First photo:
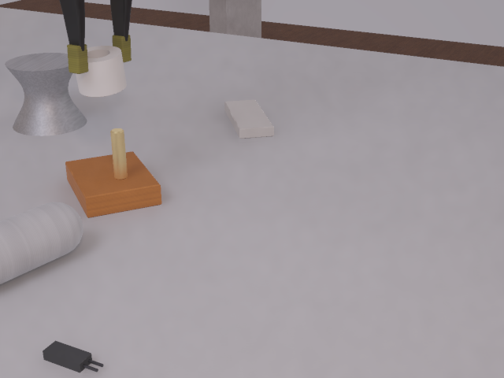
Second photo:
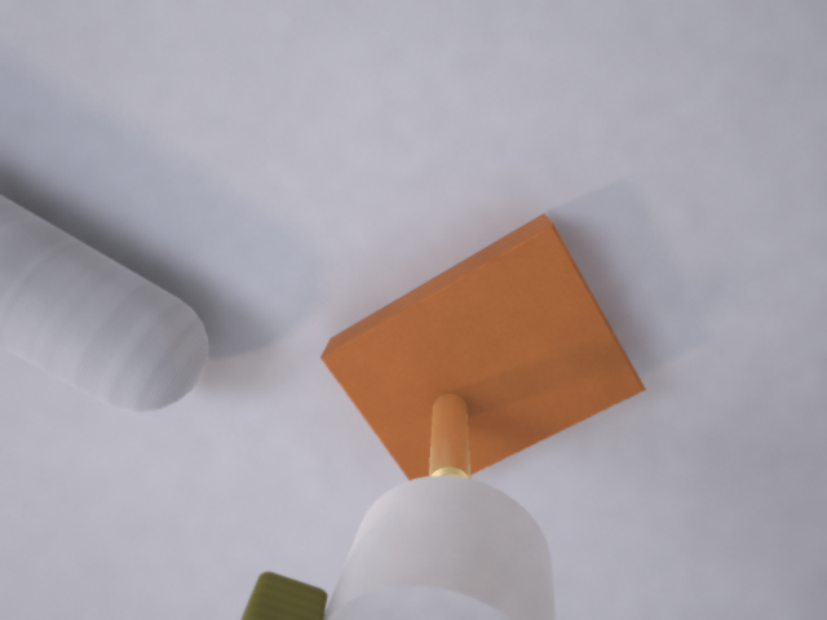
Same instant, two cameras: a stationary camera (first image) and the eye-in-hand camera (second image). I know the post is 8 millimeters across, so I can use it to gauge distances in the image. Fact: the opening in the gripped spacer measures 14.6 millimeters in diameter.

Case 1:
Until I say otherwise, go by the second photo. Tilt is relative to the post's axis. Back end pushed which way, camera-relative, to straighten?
Away from the camera.
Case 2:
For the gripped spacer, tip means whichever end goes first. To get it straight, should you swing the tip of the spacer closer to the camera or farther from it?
closer
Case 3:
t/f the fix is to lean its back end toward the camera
false
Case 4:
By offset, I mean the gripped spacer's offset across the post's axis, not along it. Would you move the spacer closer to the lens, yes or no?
No
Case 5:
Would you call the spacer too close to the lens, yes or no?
Yes
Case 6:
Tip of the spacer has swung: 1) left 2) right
2
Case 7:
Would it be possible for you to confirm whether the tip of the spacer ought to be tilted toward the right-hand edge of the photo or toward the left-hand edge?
It ought to be tilted toward the left-hand edge.
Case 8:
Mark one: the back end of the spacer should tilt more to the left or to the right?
right
